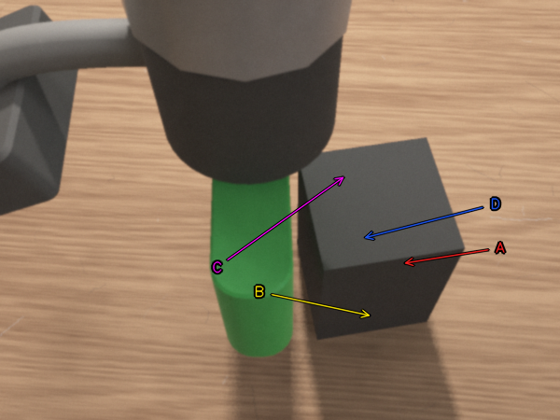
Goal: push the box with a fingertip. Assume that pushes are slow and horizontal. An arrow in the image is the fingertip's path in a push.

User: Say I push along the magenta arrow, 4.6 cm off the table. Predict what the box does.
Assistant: It slides, and turns clockwise by about 40° (seen from above).
